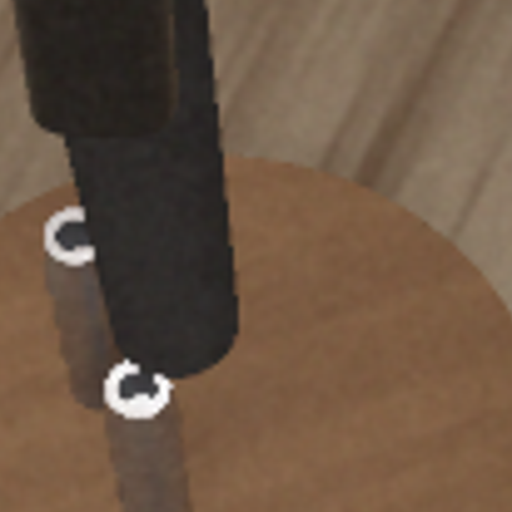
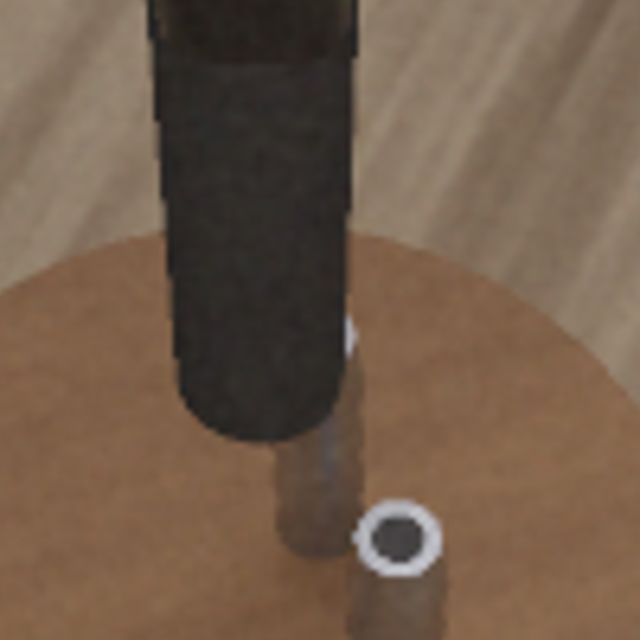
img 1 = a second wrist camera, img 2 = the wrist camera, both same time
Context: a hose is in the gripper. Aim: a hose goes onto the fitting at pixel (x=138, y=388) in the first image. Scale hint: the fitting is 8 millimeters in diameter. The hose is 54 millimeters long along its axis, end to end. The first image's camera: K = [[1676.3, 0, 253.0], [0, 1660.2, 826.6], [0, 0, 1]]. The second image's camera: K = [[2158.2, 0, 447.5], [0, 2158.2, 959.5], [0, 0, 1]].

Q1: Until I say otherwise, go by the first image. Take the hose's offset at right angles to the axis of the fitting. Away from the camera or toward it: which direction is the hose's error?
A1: Away from the camera.

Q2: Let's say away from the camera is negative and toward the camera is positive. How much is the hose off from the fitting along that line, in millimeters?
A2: -4.9 mm

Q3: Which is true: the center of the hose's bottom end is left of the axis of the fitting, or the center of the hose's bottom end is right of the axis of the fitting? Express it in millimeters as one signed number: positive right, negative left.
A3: 4.4

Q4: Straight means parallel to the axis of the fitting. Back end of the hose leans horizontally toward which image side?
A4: Left
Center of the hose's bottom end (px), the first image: [175, 322]
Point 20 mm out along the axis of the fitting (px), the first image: [119, 266]
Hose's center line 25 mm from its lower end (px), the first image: [147, 161]
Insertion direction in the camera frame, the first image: [0.01, 0.27, 0.96]
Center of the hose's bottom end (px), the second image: [259, 375]
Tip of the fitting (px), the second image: [313, 335]
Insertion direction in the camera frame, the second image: [-0.04, 0.32, 0.95]
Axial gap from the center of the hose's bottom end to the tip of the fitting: 2.8 mm
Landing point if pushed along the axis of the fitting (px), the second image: [261, 396]
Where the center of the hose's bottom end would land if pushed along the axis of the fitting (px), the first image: [177, 338]
